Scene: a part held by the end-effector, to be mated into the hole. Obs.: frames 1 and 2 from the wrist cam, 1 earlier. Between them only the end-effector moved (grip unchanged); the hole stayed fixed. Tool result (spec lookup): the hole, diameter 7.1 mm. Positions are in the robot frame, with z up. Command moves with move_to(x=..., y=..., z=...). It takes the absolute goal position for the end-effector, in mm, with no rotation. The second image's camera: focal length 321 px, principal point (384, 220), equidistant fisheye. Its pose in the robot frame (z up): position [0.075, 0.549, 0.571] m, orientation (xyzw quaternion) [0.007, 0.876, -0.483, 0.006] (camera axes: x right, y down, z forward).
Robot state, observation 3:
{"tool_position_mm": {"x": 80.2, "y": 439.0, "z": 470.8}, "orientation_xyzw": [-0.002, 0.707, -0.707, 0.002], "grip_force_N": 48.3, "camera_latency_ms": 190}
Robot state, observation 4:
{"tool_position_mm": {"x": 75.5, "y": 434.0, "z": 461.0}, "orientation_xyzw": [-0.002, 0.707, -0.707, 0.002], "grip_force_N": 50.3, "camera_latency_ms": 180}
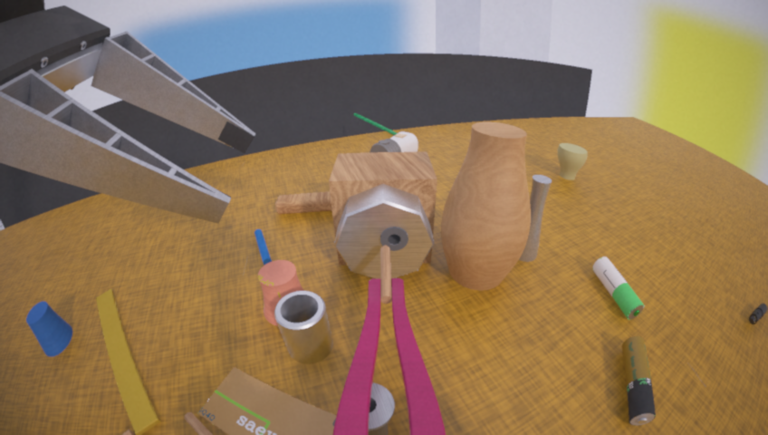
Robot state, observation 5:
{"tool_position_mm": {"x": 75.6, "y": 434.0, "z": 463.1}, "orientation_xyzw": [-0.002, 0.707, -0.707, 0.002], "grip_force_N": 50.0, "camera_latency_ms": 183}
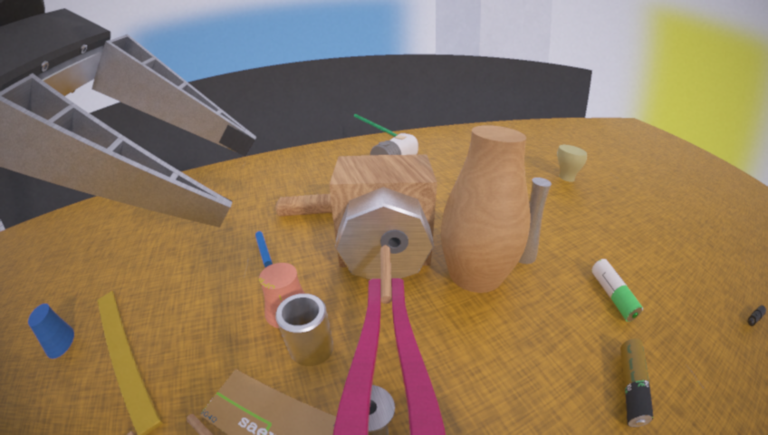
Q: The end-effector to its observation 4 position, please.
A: move_to(x=75.5, y=434.0, z=461.0)
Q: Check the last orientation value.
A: [-0.002, 0.707, -0.707, 0.002]
